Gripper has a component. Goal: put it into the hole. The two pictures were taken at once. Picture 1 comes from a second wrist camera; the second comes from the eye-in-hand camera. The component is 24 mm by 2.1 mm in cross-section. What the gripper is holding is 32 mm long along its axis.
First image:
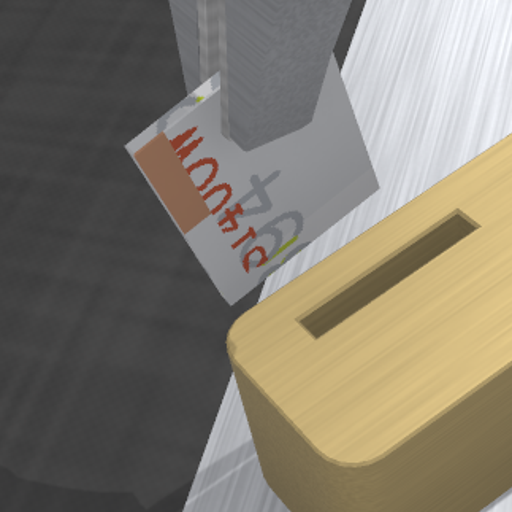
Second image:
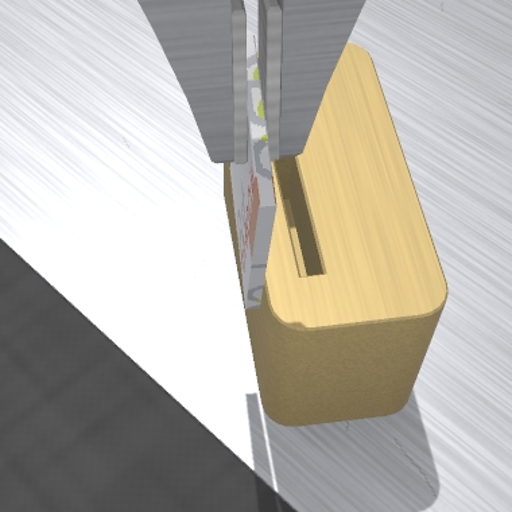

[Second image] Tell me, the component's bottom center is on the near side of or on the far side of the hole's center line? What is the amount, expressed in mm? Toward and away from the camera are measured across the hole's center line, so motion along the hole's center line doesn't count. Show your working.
The second image: bottom at (244, 236), hole at (297, 209)
The first image: bottom at (300, 243), hole at (388, 272)
Let g be the gap along the axis, d the offset away from the second image's camera, and s the offset to the right in the second image
s ≈ -7.9 mm
In the second image it looks -4.9 mm out along the axis: 0.64 g + 0.77 d + 0.03 s = -4.9
In the first image it looks -10.6 mm across the axis (right is positive): 0.91 d + 0.42 s = -10.6
Solving: g = 2.3 mm, d = -8.0 mm
Answer: Near side, 8.0 mm
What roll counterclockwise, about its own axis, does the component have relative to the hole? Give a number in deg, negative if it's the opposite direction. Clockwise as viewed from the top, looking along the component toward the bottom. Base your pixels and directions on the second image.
-2
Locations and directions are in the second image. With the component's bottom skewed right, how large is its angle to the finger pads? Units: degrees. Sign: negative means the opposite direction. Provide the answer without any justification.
-1
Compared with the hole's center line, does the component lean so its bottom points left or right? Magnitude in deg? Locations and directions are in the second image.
Left, 2 degrees
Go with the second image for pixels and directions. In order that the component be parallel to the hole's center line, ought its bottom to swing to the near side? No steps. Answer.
Yes
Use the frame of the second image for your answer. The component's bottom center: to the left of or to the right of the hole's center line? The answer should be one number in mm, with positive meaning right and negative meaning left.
-7.9
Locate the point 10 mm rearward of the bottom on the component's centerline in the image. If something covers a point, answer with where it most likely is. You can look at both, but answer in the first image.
(279, 198)
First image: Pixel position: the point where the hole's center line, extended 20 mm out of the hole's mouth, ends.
(380, 158)
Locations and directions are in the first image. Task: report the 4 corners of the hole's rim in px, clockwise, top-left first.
(298, 319), (457, 211), (476, 226), (316, 336)
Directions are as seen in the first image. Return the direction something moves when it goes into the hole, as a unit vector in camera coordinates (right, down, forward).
[0.23, 0.58, 0.78]
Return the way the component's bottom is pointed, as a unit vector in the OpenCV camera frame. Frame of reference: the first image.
[0.38, 0.46, 0.80]
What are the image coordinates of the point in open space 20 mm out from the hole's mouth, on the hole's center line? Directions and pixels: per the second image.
(306, 117)
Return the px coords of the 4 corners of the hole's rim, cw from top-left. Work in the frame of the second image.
(273, 151), (293, 149), (323, 272), (301, 275)
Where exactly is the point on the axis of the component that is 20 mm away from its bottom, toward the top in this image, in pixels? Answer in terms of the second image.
(251, 169)
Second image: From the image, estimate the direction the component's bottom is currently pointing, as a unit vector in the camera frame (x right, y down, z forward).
[0.04, 0.36, 0.93]
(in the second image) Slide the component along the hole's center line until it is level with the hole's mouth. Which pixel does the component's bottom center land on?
(243, 246)
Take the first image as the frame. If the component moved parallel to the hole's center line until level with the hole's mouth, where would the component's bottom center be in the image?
(303, 255)
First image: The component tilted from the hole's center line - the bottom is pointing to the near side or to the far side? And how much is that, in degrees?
Far side, 6 degrees
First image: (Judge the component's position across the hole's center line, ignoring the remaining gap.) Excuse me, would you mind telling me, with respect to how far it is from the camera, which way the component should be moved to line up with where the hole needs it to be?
Nearer the camera
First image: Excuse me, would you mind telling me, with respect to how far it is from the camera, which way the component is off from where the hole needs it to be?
Too far from the camera
